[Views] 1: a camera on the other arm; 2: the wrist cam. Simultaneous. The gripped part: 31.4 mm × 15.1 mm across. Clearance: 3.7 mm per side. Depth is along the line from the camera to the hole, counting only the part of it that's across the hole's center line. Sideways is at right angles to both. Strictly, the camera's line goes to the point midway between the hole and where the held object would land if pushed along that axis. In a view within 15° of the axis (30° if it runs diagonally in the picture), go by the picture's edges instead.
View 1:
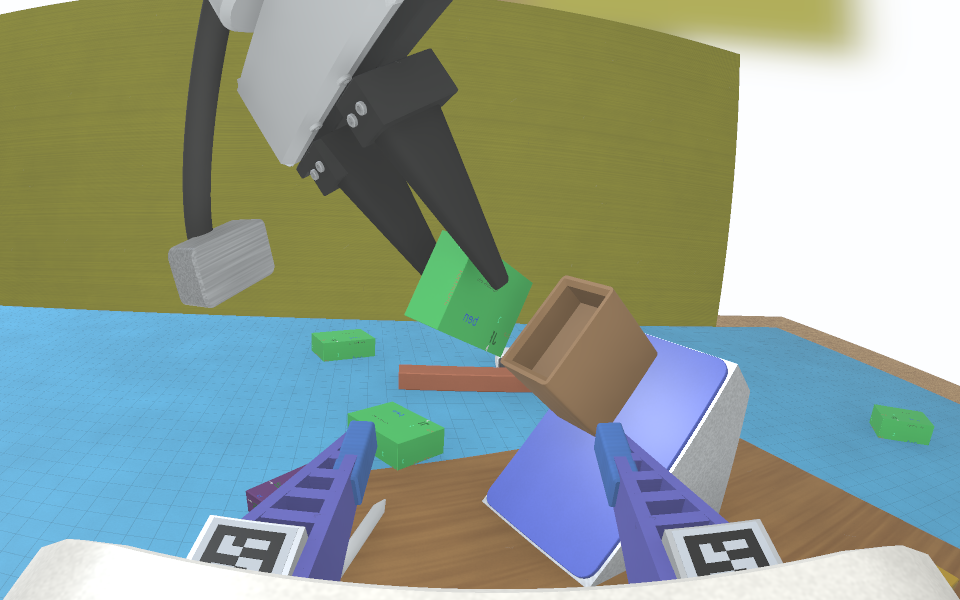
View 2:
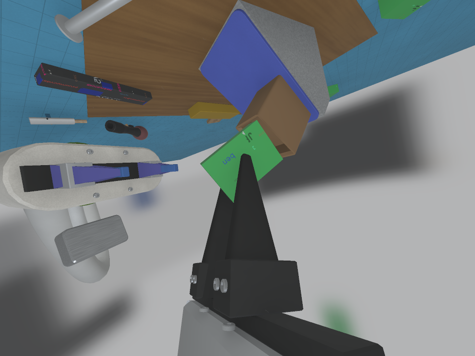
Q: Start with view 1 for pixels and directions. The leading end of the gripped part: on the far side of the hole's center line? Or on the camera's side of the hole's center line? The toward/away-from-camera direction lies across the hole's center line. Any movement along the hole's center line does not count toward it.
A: Far side
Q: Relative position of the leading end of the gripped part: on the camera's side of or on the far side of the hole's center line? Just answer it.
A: Far side
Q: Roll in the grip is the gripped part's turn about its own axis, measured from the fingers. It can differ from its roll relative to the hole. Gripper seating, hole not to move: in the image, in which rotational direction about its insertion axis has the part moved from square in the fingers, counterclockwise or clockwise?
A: Clockwise
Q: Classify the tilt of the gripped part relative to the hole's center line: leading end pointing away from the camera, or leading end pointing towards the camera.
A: Away
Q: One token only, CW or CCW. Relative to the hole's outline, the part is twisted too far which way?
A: CCW
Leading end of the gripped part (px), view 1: (501, 314)
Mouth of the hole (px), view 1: (555, 326)
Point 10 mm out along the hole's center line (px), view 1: (542, 310)
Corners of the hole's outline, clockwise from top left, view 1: (564, 282), (603, 293), (545, 375), (509, 357)
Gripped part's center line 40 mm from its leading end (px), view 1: (447, 282)
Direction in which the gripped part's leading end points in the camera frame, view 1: [0.48, 0.29, 0.83]
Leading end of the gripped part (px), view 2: (265, 141)
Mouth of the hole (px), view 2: (265, 140)
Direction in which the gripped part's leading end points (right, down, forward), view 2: [0.76, -0.64, 0.13]
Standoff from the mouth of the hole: 13 mm
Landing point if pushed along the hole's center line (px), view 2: (272, 127)
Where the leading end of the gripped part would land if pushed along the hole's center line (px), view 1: (519, 332)
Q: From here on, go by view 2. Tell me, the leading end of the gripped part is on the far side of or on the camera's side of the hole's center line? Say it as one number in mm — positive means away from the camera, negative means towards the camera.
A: -18
